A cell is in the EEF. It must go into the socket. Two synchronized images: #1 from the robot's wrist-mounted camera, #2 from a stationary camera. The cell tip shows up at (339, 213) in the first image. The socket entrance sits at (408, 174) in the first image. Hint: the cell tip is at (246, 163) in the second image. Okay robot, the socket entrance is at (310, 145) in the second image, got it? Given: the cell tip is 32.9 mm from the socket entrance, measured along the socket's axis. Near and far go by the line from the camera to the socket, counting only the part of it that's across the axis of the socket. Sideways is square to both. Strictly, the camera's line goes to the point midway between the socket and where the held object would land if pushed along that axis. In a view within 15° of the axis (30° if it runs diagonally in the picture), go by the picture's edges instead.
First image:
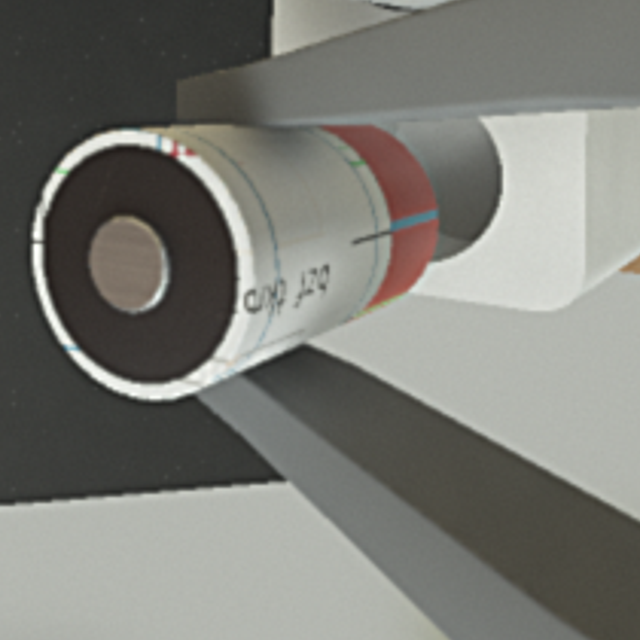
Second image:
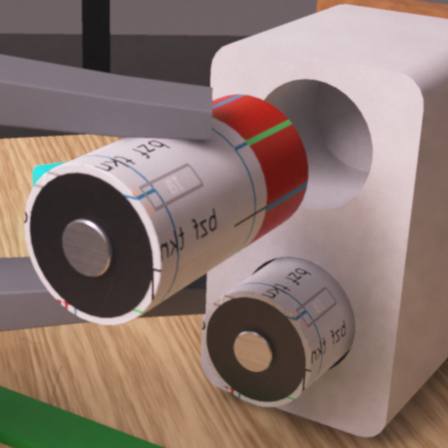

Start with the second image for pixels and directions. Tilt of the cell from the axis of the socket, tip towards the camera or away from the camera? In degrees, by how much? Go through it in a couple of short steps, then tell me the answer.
If it were straight, the cell would be seen about 34° from end-on
It's seen about 34° from end-on
Its tail end leans 34 - 34 = 0°
So: 0°
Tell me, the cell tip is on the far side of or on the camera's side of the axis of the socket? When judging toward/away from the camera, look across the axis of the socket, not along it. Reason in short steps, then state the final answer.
The second image: tip at (246, 163), socket at (310, 145)
The first image: tip at (339, 213), socket at (408, 174)
Let g be the gap along the axis, d the offset away from the second image's camera, and s the offset downward in the second image
s ≈ -3.8 mm
In the second image it looks 15.0 mm out along the axis: 0.51 g + 0.86 d + 0.01 s = 15.0
In the first image it looks 12.2 mm out along the axis: 0.35 g - 0.87 d + 0.35 s = 12.2
Solving: g = 33.2 mm, d = -2.2 mm
So: Camera's side
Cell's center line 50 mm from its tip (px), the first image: (180, 251)
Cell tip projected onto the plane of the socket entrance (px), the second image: (310, 129)
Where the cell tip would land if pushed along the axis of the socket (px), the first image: (410, 197)
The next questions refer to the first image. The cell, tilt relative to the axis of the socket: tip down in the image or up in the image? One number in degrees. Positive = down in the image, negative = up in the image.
0
